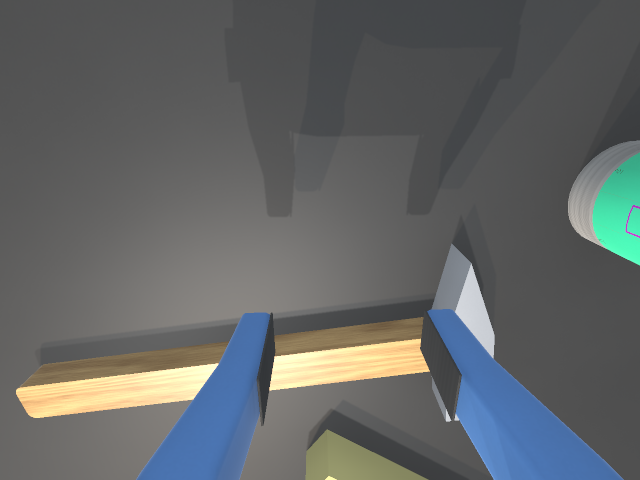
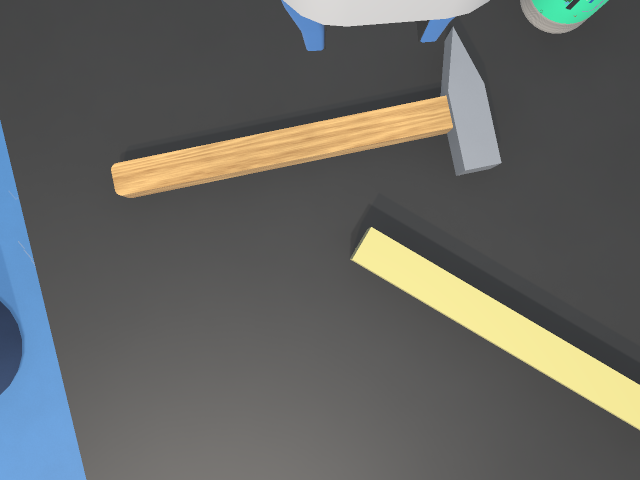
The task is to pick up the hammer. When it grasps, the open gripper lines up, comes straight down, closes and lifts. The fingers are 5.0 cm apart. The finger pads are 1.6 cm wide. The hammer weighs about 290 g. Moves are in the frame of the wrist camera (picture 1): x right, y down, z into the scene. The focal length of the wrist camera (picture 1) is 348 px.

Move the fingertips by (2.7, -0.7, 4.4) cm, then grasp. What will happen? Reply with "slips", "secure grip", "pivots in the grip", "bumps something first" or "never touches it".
bumps something first

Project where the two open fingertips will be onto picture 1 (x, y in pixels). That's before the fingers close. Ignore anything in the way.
(345, 292) and (453, 290)

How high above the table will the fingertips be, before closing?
0.7 cm

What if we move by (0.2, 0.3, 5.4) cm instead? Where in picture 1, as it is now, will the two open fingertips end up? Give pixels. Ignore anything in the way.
(293, 308) and (394, 307)

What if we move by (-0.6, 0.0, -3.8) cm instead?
(223, 377) and (442, 372)
